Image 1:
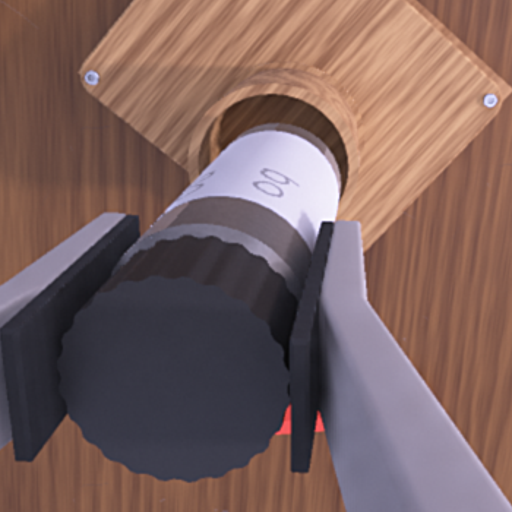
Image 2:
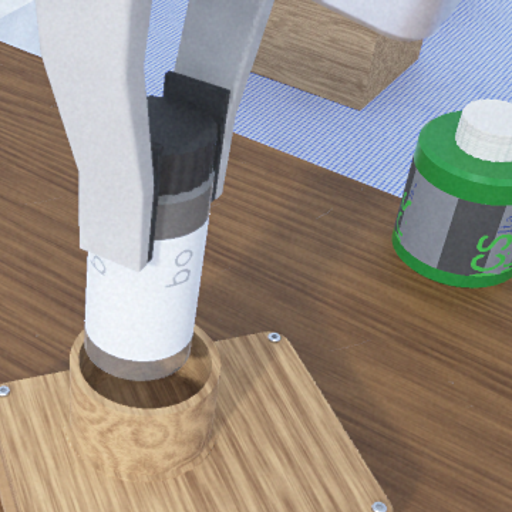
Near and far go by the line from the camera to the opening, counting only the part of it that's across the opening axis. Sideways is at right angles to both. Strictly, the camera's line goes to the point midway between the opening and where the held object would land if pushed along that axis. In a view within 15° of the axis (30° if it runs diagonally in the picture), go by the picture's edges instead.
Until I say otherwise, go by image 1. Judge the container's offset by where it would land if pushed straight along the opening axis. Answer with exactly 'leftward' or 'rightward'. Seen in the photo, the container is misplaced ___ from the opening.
rightward
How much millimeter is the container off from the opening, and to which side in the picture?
3.1 mm to the right
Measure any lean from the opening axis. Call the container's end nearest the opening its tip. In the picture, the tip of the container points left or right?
right
